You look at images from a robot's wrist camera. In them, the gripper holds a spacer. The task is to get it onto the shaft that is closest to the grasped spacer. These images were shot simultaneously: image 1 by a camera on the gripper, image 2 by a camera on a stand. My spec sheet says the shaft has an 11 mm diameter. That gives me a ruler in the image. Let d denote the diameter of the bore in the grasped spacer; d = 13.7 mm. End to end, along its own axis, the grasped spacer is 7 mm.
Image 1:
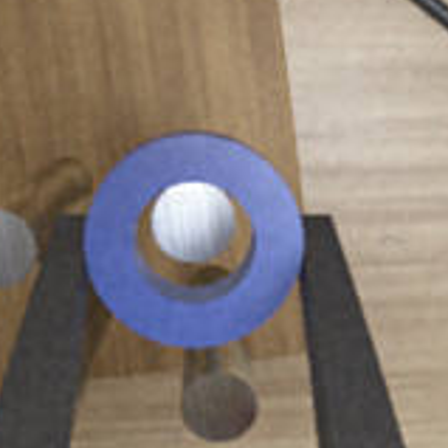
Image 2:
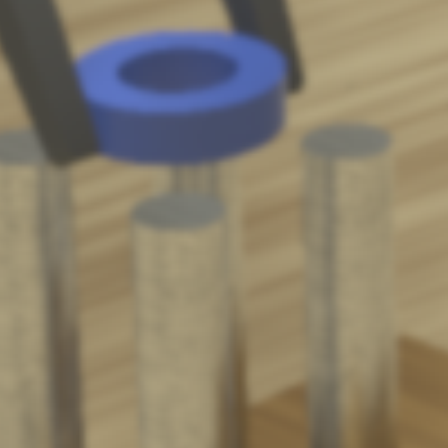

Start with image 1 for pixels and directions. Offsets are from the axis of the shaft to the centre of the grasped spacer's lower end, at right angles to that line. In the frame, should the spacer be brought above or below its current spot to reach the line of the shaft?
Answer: Below

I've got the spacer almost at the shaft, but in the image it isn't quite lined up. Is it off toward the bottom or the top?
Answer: top

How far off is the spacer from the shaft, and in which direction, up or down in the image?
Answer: 1 mm up
